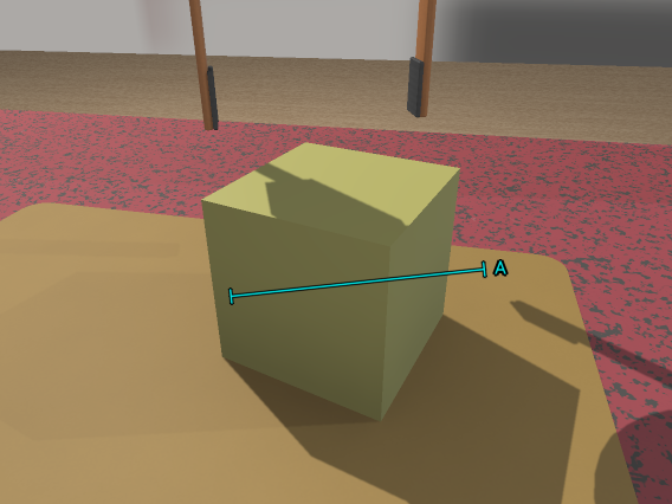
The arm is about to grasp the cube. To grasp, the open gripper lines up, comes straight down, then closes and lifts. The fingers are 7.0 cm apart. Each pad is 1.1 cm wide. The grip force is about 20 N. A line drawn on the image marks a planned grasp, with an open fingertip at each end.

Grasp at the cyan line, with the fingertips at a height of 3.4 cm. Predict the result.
It slips out as the fingers close.
